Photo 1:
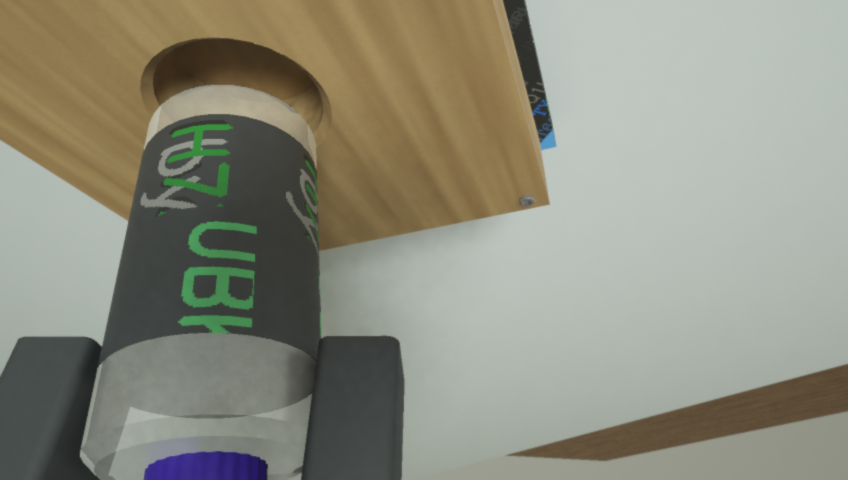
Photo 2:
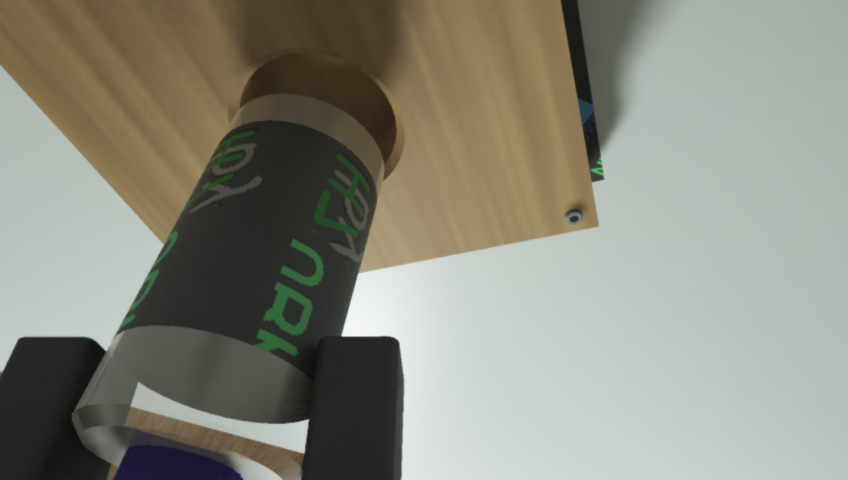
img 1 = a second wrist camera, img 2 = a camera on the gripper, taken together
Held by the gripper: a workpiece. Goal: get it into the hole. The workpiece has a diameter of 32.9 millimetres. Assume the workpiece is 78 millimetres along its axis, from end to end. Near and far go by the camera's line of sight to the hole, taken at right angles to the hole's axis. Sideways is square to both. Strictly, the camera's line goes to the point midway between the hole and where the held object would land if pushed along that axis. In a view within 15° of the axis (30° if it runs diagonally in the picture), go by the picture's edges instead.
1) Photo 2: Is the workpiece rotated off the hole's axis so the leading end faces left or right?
right
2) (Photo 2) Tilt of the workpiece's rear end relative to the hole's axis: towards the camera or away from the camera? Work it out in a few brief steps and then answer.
If it were straight, the workpiece would be seen about 39° from end-on
It's seen about 47° from end-on
Its rear end leans 47 - 39 = 8° away from the camera, so its leading end points towards the camera
=> away
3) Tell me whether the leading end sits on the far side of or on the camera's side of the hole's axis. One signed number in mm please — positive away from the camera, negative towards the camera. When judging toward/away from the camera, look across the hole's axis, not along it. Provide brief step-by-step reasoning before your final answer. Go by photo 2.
Photo 2: leading end at (309, 152), hole at (317, 131)
Photo 1: leading end at (235, 142), hole at (239, 110)
Let g be the gap along the axis, d the offset away from photo 2's camera, and s the offset to the right in photo 2
s ≈ -0.2 mm
In photo 2 it looks 4.7 mm out along the axis: 0.59 g + 0.81 d = 4.7
In photo 1 it looks 6.6 mm out along the axis: 0.76 g - 0.65 d - 0.01 s = 6.6
Solving: g = 8.4 mm, d = -0.3 mm
=> -0.3
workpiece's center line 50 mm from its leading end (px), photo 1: (216, 367)
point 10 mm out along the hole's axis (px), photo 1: (234, 147)
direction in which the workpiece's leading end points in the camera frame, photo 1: [-0.12, -0.81, 0.57]
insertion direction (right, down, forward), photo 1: [-0.03, -0.88, 0.48]
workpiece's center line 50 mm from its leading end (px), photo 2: (225, 367)
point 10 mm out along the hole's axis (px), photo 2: (308, 158)
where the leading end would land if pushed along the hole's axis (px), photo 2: (316, 129)
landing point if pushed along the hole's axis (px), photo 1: (240, 111)
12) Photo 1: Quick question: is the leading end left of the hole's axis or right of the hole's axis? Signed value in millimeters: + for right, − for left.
0.2
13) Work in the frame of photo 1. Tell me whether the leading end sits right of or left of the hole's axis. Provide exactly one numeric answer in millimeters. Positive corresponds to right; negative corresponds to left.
0.2
